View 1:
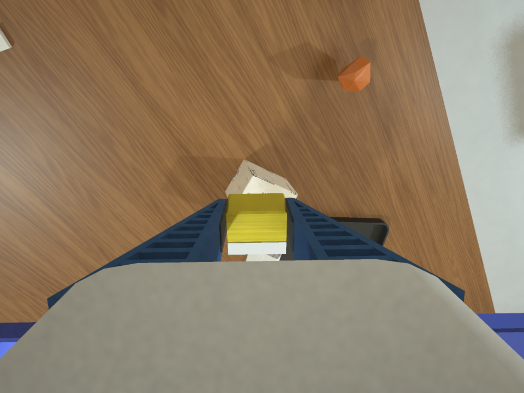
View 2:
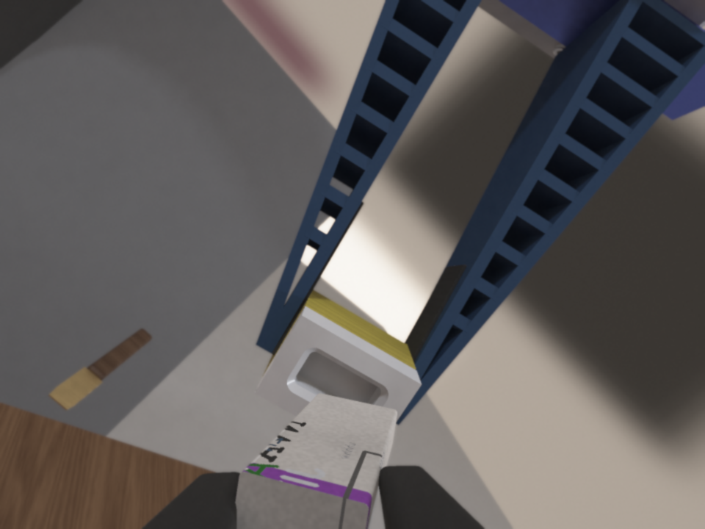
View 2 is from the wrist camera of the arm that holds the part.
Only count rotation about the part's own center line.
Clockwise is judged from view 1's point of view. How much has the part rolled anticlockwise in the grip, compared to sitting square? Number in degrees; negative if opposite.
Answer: 10
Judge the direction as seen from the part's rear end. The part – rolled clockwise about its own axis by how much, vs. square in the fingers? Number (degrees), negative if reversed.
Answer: 10
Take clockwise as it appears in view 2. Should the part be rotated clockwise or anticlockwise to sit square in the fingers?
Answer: anticlockwise
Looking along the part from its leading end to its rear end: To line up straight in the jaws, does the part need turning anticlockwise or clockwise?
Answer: clockwise
